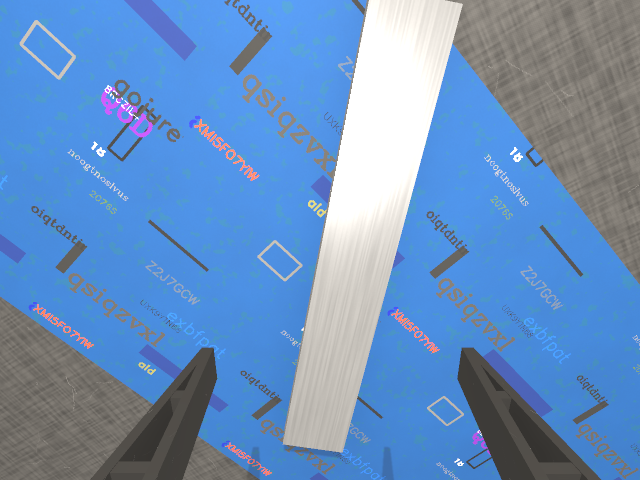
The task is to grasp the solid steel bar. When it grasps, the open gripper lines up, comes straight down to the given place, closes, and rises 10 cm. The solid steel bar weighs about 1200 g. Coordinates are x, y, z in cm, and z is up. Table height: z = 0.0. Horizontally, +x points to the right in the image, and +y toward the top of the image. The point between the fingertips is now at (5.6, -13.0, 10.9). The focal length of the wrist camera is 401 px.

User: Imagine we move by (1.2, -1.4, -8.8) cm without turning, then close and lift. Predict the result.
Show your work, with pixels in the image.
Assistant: Open fingertips: (281, 278) and (426, 278)
Their height above the table: 2.1 cm
Way in: clear.
Between the pads: nothing. They close 0.7 cm short of it.
Answer: The fingers miss it, and close on air.

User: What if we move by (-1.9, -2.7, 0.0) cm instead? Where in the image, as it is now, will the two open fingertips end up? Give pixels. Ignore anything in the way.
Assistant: (167, 427) and (393, 428)

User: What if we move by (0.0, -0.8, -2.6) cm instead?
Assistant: (234, 335) and (435, 335)
